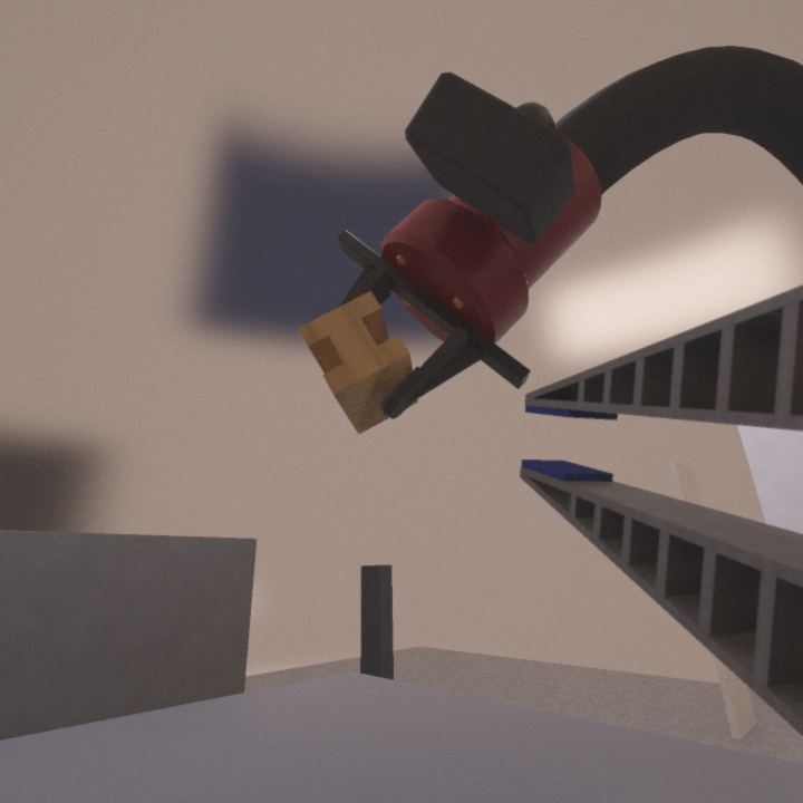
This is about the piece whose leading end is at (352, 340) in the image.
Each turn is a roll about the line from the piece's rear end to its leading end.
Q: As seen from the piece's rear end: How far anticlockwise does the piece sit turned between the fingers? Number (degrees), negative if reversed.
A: 18
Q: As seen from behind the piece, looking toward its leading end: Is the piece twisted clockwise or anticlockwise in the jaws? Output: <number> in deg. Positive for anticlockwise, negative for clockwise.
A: 18
